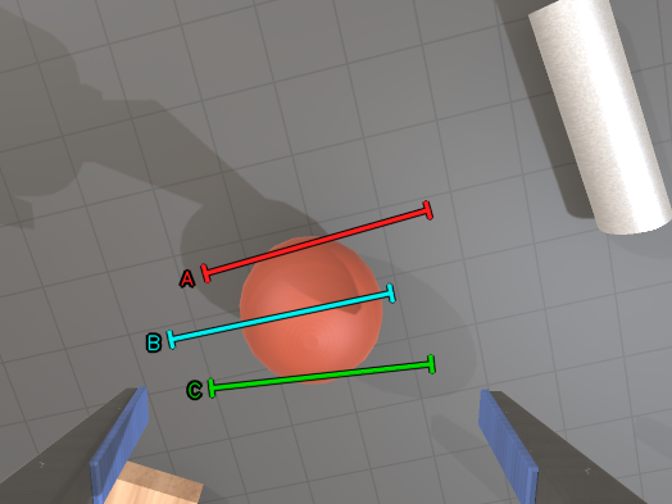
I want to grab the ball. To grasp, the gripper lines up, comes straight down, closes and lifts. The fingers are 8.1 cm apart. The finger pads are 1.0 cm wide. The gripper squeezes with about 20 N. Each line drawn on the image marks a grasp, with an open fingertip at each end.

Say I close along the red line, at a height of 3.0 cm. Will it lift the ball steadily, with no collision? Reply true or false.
false
